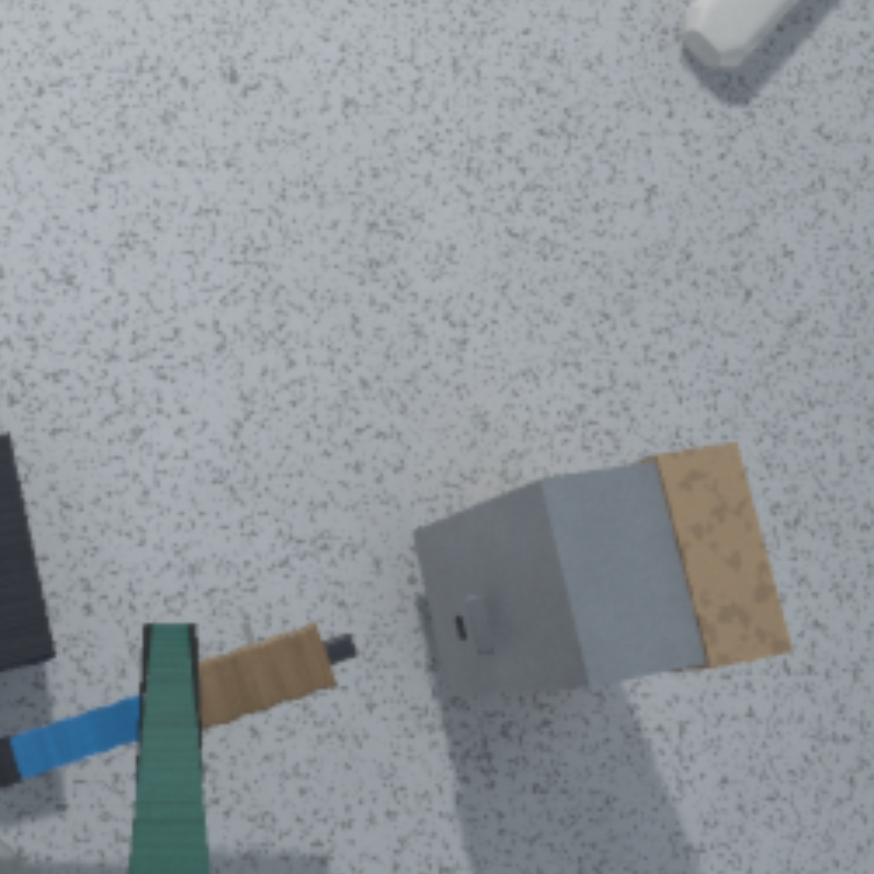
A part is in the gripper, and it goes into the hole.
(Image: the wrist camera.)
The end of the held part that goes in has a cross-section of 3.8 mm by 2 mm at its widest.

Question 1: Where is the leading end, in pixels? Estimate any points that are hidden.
x=353, y=644
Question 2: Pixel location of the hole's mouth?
x=460, y=628
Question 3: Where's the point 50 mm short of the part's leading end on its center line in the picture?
x=40, y=749
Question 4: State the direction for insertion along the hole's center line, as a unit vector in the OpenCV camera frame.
[0.96, -0.14, 0.24]
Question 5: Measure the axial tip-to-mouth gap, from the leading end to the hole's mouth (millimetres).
19.2 mm
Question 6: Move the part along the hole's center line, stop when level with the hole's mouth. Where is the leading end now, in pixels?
x=468, y=623
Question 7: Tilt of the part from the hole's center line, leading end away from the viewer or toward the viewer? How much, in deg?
Toward, 14°
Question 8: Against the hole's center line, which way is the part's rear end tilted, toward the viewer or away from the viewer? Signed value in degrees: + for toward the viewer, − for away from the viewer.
-14
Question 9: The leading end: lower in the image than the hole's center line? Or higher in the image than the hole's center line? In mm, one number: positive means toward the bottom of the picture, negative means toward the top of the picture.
-0.6
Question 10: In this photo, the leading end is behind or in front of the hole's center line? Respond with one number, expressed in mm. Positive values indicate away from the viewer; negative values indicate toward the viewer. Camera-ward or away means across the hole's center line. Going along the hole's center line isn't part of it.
-3.0
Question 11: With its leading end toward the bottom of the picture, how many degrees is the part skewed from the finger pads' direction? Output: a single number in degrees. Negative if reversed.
-17
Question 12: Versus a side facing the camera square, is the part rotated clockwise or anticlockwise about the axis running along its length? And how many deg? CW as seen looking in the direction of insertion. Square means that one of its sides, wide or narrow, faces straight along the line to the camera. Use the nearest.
Hard to tell from this view: somewhere between 45° clockwise and 18° anticlockwise. A closer look or another angle would help.
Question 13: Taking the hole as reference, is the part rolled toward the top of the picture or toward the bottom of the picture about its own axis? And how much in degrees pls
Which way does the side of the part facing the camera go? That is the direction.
Can't tell exactly from this view: probably between 39° up and 25° down. A closer look or another angle would help.
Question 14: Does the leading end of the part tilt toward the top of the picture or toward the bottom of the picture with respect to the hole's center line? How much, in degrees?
Up, 8°
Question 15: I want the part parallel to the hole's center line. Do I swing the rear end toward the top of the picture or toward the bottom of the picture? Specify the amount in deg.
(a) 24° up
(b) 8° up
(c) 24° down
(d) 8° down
b
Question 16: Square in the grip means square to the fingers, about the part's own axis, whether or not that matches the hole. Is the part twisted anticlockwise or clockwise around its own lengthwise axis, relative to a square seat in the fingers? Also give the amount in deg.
Unclear from this view: probably between 15° clockwise and 49° anticlockwise. A closer look or another angle would help.
